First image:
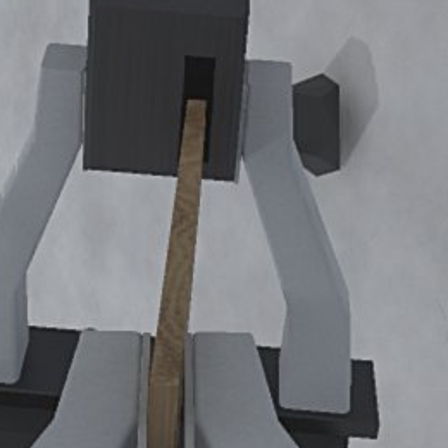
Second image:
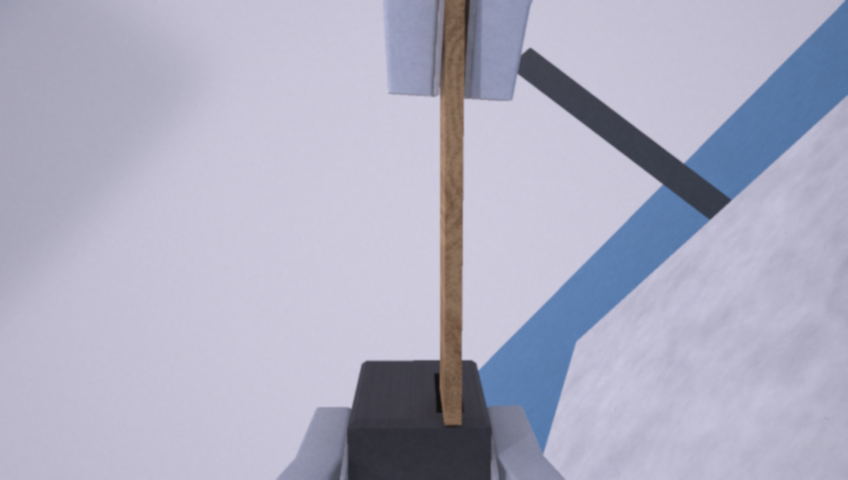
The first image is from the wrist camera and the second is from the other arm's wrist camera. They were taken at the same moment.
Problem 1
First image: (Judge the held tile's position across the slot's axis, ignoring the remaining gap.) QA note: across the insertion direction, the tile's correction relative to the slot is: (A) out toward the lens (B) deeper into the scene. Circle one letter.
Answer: A

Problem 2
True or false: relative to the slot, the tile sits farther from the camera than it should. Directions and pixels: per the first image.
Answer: True

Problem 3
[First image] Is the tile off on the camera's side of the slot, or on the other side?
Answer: the other side

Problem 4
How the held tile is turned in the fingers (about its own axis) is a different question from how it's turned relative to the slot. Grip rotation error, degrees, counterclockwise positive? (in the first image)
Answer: -2°
